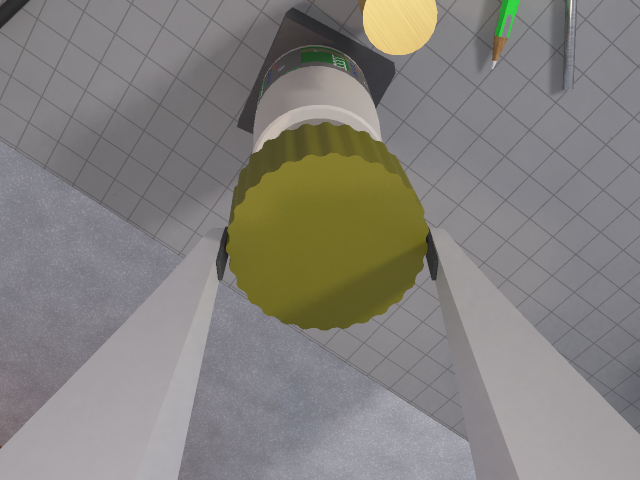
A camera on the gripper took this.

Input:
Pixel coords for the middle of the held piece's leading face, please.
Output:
(322, 208)

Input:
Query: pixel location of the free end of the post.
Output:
(319, 172)

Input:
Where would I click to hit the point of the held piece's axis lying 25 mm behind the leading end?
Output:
(328, 246)

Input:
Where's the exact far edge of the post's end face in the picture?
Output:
(323, 229)

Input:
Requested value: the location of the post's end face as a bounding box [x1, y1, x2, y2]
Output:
[253, 108, 384, 229]

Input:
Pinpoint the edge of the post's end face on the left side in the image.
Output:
(253, 176)

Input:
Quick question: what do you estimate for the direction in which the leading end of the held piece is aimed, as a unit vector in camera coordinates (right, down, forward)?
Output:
[-0.08, -0.47, 0.88]

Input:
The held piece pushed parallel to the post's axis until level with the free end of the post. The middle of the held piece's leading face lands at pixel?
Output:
(319, 164)

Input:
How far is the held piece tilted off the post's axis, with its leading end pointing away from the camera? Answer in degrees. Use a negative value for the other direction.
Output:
+2

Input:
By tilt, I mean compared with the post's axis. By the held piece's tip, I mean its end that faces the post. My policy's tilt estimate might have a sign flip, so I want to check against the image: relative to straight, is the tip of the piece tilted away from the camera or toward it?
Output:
The tip is tilted away from the camera.

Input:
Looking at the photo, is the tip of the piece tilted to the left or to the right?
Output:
To the left.

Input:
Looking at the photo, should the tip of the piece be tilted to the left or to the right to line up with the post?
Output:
To the right.

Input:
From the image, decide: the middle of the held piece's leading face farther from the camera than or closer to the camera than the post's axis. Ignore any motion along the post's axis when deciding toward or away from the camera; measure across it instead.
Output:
closer

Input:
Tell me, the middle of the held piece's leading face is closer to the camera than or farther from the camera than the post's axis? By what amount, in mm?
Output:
closer, 4 mm
